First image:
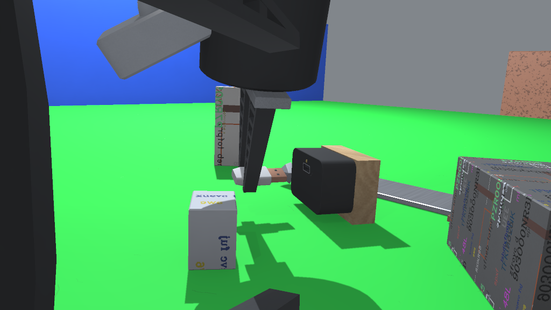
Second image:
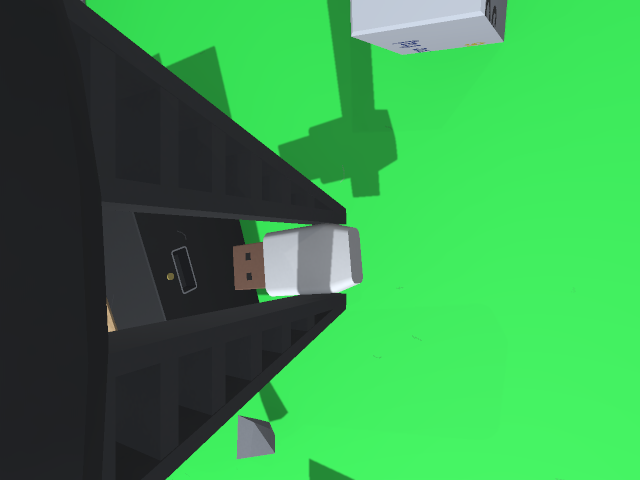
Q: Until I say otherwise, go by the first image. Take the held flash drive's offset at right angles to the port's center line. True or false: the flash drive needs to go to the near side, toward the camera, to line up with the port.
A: True

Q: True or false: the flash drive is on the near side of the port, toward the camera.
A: False

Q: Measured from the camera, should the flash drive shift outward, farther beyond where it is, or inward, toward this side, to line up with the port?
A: Inward

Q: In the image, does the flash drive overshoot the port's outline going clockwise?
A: Yes.

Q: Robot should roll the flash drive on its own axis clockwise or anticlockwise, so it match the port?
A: anticlockwise

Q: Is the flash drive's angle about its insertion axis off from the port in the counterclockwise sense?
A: No.

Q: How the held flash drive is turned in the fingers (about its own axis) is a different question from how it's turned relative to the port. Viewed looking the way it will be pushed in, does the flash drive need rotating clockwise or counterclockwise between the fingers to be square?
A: counterclockwise

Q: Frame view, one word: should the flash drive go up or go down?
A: up

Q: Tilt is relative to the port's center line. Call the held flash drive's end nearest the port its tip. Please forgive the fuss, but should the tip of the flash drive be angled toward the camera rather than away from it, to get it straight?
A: Yes

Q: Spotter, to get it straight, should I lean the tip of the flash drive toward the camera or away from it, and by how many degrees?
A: Toward the camera, 4°
